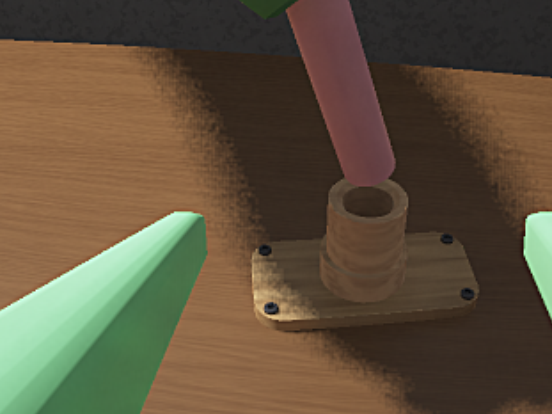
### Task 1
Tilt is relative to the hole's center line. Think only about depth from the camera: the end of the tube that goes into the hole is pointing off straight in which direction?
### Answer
Away from the camera
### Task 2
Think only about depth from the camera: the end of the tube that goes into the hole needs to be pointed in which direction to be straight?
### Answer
Toward the camera
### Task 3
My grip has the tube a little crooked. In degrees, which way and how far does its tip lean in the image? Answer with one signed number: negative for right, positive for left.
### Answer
-16°
